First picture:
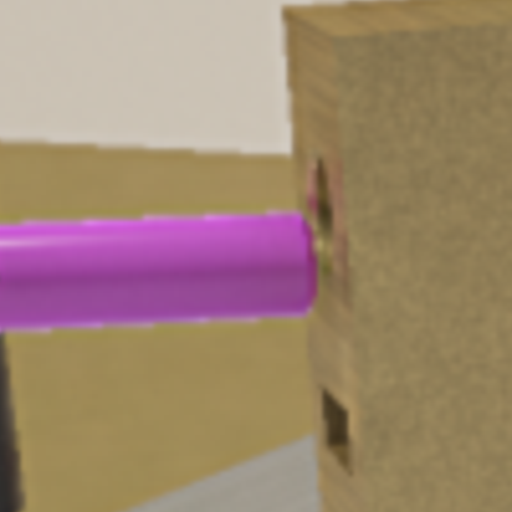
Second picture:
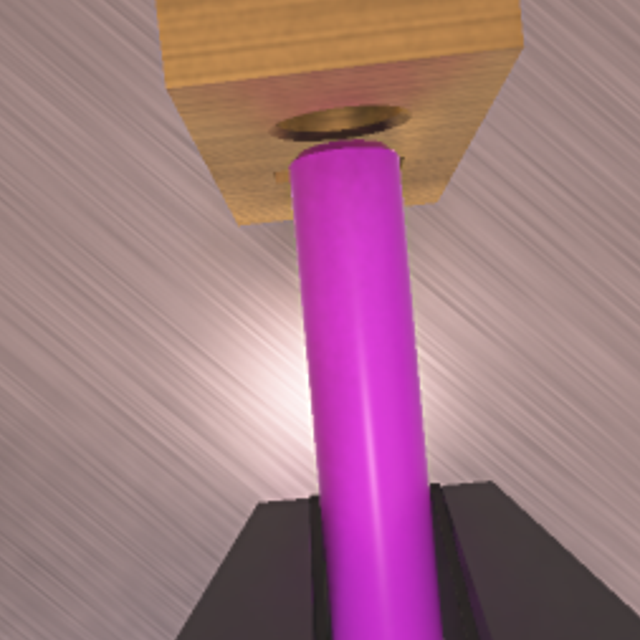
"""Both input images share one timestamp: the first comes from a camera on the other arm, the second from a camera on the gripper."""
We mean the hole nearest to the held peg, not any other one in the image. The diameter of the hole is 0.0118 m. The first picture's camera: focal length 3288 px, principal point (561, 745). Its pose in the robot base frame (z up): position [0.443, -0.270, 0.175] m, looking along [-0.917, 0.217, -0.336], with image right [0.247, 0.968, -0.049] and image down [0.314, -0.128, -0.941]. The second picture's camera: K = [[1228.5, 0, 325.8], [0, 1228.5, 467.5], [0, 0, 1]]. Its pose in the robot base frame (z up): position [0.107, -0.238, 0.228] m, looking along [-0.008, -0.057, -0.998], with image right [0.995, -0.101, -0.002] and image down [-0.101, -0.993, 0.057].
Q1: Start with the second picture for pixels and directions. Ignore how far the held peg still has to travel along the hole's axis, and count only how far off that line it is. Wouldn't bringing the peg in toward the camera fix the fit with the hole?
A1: Yes
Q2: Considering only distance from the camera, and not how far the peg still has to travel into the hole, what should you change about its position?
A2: Move it closer to the camera
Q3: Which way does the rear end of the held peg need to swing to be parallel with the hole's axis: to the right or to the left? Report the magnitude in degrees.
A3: Right, 1°
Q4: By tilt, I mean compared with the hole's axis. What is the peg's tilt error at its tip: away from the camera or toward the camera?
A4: The tip is off by 3° away from the camera.
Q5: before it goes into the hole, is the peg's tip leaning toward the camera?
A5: no
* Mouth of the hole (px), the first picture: (320, 211)
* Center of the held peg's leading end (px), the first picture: (310, 264)
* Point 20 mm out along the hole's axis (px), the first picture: (126, 230)
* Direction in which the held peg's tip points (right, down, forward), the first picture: [0.97, -0.08, 0.23]
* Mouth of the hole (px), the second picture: (340, 124)
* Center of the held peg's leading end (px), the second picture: (342, 152)
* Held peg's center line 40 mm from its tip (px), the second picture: (381, 567)
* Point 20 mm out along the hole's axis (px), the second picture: (365, 342)
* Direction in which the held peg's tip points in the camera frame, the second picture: [-0.09, -1.00, -0.01]
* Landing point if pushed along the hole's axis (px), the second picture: (341, 136)
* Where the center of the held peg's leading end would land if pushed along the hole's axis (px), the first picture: (324, 262)
